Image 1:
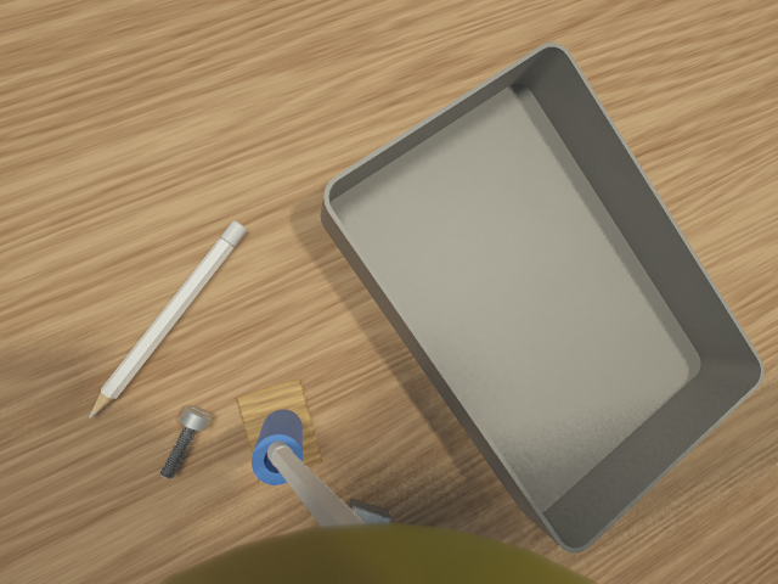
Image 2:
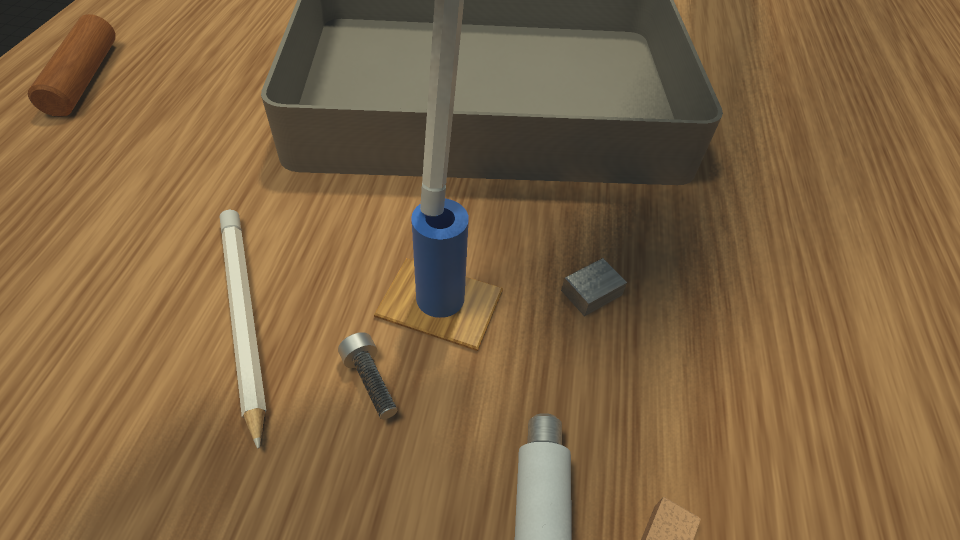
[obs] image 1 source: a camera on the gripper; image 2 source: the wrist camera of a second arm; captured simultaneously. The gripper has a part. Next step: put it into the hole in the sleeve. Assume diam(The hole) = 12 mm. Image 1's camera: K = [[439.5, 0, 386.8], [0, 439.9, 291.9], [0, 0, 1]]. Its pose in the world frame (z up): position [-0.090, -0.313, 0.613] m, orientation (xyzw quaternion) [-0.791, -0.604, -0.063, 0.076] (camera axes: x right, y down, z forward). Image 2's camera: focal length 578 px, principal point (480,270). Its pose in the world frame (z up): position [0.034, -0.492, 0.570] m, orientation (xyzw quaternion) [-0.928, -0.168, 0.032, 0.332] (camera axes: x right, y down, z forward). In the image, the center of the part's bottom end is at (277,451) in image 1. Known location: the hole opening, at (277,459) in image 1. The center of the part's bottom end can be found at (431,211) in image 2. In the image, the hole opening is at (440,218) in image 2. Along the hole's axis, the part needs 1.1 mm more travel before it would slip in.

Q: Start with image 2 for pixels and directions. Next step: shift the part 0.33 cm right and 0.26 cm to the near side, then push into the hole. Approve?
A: No. Tilt the part's tail end 5° left and 13° to the near side, pivoting on its leading end. Then make that move, and guide it straight in.

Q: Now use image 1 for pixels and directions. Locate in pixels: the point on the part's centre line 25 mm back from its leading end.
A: (288,464)

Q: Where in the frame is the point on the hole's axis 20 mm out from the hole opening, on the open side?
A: (274,475)

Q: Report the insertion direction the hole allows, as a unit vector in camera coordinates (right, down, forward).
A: [-0.19, 0.05, 0.98]

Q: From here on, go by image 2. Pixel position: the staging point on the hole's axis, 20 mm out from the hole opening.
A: (440,180)

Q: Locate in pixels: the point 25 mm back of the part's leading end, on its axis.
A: (436,155)

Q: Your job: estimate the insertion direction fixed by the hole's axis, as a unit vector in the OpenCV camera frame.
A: [-0.05, 0.63, 0.78]

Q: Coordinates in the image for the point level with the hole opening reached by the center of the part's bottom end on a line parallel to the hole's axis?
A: (431,213)

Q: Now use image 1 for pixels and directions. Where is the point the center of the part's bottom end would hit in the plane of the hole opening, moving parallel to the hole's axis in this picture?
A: (277,450)
